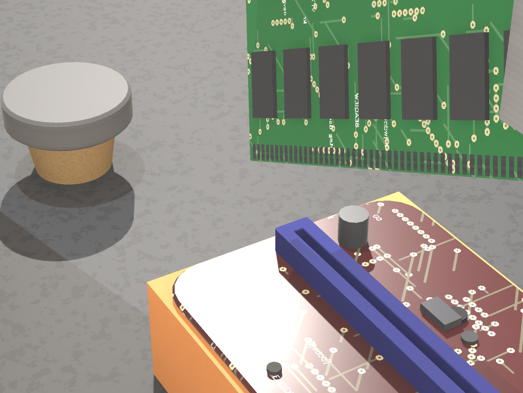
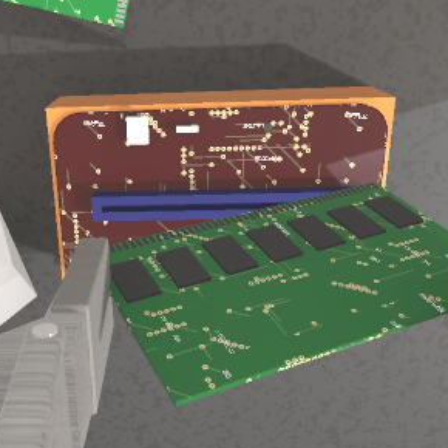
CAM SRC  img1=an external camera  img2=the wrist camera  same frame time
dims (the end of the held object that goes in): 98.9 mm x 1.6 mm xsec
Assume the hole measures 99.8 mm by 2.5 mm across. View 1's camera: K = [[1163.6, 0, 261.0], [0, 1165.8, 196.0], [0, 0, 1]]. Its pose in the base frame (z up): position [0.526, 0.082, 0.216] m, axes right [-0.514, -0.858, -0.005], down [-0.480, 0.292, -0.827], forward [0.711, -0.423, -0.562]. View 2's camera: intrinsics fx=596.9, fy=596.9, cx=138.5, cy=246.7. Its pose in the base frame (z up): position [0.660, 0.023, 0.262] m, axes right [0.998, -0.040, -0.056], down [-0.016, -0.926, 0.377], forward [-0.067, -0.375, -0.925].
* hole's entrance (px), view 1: x=416, y=340
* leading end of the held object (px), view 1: x=379, y=169
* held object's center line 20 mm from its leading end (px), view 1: x=377, y=67
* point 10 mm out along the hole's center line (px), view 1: x=419, y=305
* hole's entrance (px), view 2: x=229, y=206
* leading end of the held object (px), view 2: x=242, y=215
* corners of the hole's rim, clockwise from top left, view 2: x=105, y=206, x=356, y=200, x=356, y=207, x=106, y=212
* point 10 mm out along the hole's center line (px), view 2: x=231, y=215
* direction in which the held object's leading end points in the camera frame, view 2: [-0.39, -0.54, 0.75]
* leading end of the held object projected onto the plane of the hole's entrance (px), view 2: x=228, y=171
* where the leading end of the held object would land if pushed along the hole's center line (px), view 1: x=367, y=363
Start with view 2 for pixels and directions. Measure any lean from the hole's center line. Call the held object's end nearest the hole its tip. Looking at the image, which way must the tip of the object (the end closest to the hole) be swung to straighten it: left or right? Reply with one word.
right
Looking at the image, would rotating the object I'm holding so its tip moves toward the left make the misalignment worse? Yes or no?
Yes
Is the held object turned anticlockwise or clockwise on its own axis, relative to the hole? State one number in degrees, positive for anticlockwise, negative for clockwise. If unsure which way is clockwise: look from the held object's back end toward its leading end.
0
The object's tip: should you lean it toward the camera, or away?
away
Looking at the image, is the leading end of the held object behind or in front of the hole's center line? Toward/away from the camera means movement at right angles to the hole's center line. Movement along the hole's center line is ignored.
in front
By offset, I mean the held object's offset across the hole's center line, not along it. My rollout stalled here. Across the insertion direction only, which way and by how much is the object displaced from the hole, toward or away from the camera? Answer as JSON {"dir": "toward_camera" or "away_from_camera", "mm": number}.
{"dir": "toward_camera", "mm": 13.7}
